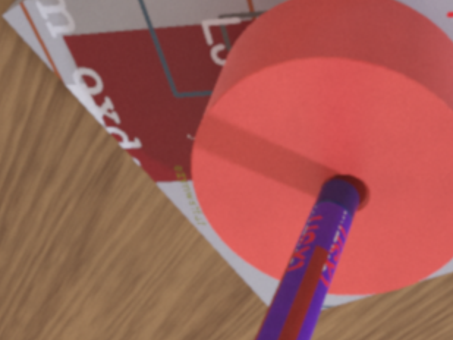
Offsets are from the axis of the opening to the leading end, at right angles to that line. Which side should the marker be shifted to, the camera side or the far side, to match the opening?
The far side, 1.0 mm.
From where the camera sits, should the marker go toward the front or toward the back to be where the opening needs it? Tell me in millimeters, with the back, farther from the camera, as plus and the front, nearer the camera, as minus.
+1.0 mm
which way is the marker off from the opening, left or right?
left
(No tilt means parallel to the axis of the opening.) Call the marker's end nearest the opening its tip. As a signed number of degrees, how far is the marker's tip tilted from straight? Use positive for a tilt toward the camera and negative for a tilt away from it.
-5°
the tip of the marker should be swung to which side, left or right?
left
